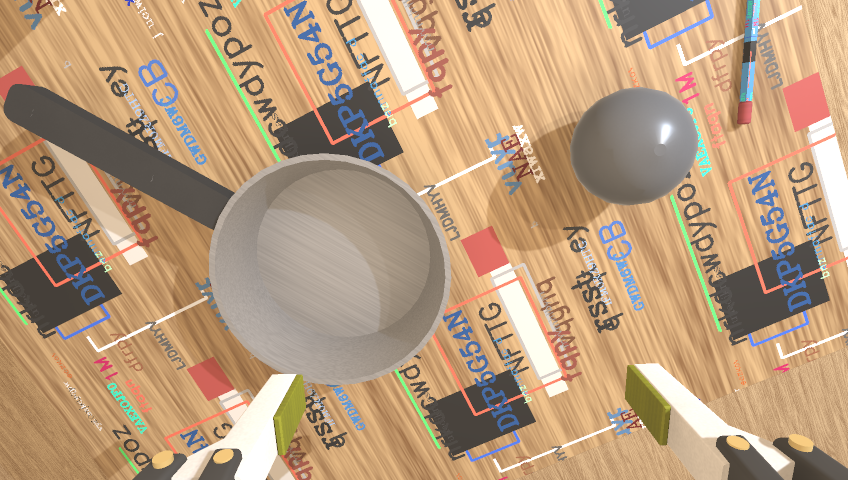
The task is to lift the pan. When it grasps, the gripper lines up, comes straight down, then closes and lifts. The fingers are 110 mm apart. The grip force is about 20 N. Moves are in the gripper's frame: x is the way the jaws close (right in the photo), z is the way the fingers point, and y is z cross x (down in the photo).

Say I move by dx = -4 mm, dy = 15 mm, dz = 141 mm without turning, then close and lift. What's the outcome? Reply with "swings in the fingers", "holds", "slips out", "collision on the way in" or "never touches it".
swings in the fingers

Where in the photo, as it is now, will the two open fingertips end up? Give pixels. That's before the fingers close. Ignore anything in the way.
(357, 290) and (523, 285)

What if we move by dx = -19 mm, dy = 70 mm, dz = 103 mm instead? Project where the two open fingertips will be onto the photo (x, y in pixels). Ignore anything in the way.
(330, 398) and (510, 393)

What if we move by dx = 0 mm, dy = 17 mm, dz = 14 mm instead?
(319, 409) and (606, 402)

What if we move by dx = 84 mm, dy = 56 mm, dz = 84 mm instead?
(504, 389) and (703, 384)

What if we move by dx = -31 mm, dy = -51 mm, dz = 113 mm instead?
(295, 200) and (488, 193)
